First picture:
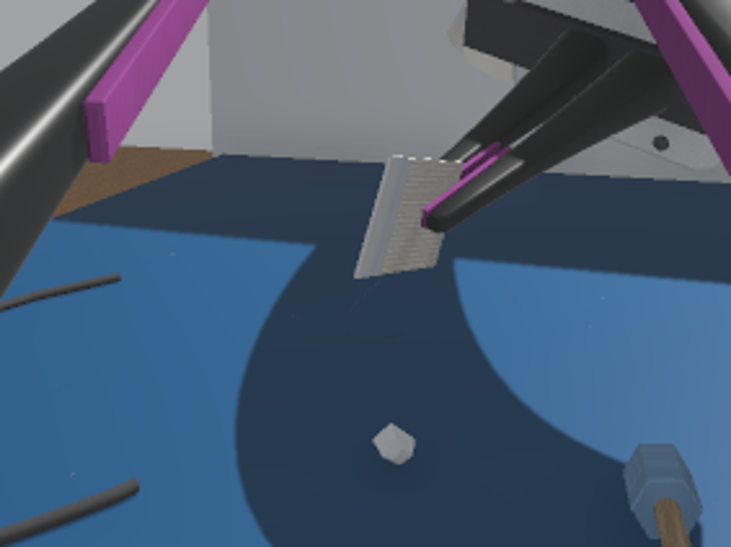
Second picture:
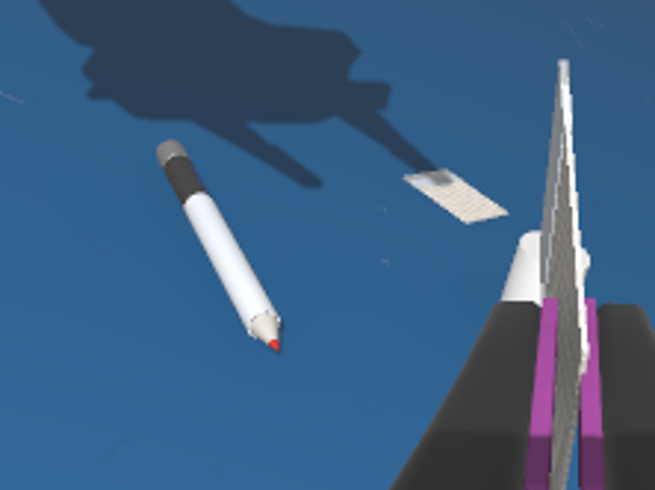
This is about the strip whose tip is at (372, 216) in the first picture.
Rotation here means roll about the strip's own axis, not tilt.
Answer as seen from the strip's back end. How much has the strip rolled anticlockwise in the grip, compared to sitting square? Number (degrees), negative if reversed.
-5
